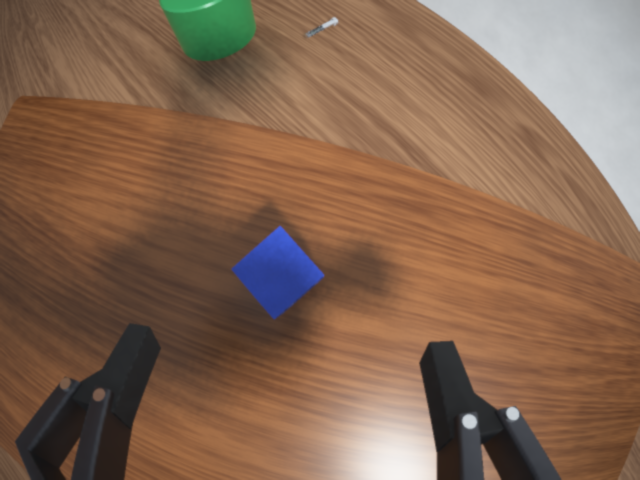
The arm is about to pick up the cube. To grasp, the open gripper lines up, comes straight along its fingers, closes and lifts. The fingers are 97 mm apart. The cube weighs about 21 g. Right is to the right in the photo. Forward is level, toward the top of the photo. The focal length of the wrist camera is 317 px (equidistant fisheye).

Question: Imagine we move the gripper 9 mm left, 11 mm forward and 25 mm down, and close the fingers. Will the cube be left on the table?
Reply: Yes.

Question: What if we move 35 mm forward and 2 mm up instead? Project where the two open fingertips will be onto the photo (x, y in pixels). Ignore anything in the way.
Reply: (155, 242) and (424, 253)

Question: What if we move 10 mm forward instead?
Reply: (155, 310) and (424, 324)

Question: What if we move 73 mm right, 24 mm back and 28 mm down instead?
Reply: (348, 389) and (533, 373)

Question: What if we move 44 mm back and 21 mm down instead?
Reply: (183, 425) and (403, 438)

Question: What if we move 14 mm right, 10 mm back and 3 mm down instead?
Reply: (194, 365) and (454, 372)

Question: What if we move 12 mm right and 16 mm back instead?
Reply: (185, 382) and (452, 391)
